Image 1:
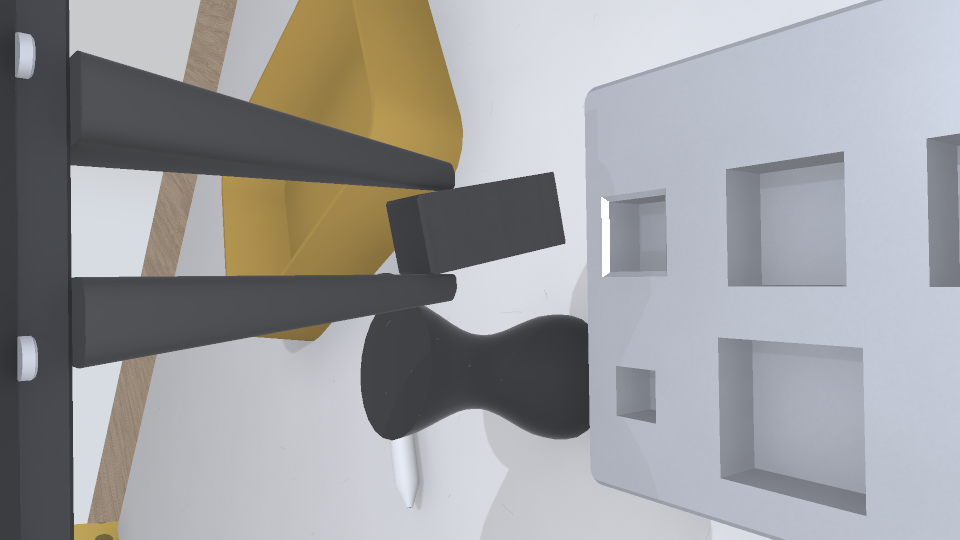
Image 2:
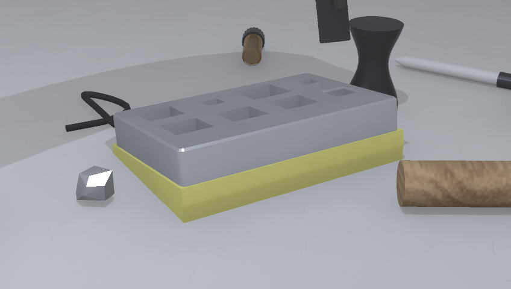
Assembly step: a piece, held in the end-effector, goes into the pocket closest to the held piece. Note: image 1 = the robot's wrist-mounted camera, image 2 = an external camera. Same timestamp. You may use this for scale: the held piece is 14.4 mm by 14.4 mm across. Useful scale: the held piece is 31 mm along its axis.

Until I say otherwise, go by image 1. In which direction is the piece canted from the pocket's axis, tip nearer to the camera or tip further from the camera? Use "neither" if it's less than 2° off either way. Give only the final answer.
Nearer
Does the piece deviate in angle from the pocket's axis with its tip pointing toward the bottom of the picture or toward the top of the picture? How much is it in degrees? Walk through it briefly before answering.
Tip at [540, 210]
30 mm back along its center line: [412, 236]
If it were straight, that would be at [415, 203]
The difference has a component of 33.4 px toward the bottom of the picture
At about 5.46 px/mm, that's 33.4 / 5.46 = 6.1 mm
Its tail end leans asin(6.1 / 30) = 12° that way, so its tip points toward the top of the picture
So: Up, 12°
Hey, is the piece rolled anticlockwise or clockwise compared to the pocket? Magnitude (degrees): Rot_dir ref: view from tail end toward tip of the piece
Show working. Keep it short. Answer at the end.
Across its tip, its midline runs from [534, 178] to [545, 241]
Matched to the pocket, that would run from [534, 178] to [545, 241]
So it's rolled about 0°
So: 0°
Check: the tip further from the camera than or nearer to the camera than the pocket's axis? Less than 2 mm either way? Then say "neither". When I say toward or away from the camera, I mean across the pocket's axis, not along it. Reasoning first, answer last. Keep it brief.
Image 1: tip at [540, 210], pocket at [632, 234]
Image 2: tip at [335, 41], pocket at [340, 91]
Let g be the gap along the axis, d the offset away from image 1's camera, and s the offset downward in image 1
s ≈ -4.5 mm
In image 1 it looks 19.0 mm out along the axis: 0.66 g + 0.75 d + 0.01 s = 19.0
In image 2 it looks 32.2 mm out along the axis: 0.97 g + 0.13 d + 0.21 s = 32.2
Solving: g = 34.9 mm, d = -5.3 mm
So: Nearer
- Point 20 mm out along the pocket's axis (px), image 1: [572, 232]
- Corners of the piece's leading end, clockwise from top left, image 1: [516, 182], [554, 174], [565, 240], [527, 242]
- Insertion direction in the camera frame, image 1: [0.81, -0.01, 0.59]
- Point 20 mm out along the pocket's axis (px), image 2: [339, 62]
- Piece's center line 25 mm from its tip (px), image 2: [331, 3]
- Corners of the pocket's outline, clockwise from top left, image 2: [322, 91], [343, 86], [359, 91], [338, 96]
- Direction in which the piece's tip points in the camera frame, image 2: [0.10, 0.99, 0.11]
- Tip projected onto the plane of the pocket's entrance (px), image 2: [337, 93]
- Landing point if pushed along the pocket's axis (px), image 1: [652, 216]
